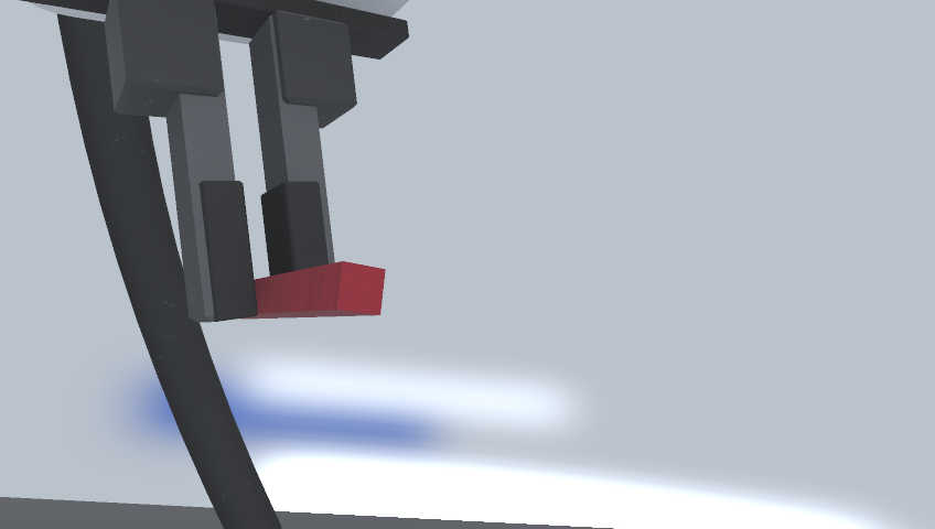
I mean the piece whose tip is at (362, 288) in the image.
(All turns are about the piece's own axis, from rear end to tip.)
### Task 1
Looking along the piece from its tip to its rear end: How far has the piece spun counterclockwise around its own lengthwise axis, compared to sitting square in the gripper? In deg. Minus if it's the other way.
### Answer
-15
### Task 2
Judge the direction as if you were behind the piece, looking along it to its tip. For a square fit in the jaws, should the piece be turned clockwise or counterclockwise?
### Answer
clockwise
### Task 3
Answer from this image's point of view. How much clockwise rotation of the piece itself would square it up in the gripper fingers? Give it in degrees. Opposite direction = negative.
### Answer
-15
